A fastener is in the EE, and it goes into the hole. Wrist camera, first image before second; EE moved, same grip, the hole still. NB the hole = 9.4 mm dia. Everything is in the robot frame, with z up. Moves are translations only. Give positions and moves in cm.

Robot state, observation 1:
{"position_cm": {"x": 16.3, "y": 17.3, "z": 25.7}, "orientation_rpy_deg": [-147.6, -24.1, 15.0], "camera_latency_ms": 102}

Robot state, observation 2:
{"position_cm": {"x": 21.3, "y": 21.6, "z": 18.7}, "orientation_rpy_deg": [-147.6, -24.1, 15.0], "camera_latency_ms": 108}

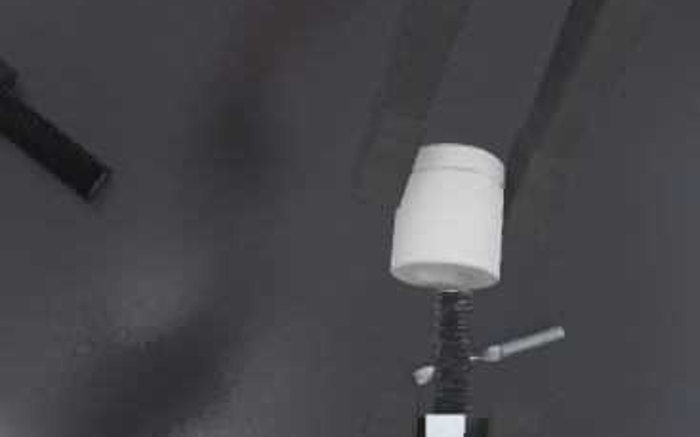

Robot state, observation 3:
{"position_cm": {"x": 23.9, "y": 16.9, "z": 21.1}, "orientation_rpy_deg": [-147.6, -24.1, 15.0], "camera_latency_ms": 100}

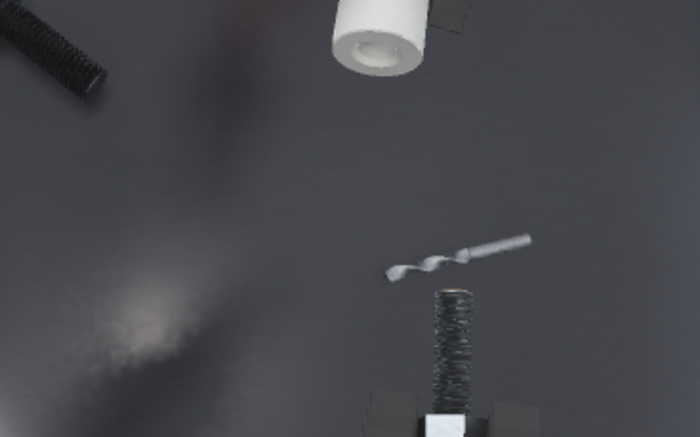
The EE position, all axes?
{"x": 23.9, "y": 16.9, "z": 21.1}

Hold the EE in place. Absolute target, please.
{"x": 23.9, "y": 16.9, "z": 21.1}
